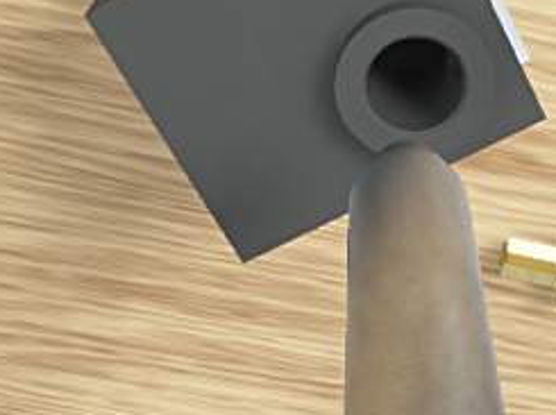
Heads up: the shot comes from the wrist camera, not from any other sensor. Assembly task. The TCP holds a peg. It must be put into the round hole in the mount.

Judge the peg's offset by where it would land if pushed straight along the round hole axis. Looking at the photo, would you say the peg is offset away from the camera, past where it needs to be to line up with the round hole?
Yes

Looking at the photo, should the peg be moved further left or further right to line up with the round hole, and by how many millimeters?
Further right, 5.7 mm

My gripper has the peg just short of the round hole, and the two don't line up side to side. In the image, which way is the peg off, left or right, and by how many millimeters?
Left, 5.7 mm

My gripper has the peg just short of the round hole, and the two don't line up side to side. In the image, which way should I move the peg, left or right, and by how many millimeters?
Right, 5.7 mm

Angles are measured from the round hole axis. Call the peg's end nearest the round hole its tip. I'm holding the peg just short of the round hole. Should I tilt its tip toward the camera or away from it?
Away from the camera.

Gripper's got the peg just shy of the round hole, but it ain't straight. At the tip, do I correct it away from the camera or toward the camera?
Away

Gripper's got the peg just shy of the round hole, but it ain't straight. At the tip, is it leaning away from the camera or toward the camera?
Toward

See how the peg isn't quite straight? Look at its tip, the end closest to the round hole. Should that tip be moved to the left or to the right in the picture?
Left

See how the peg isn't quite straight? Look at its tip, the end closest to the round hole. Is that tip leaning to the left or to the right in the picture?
Right
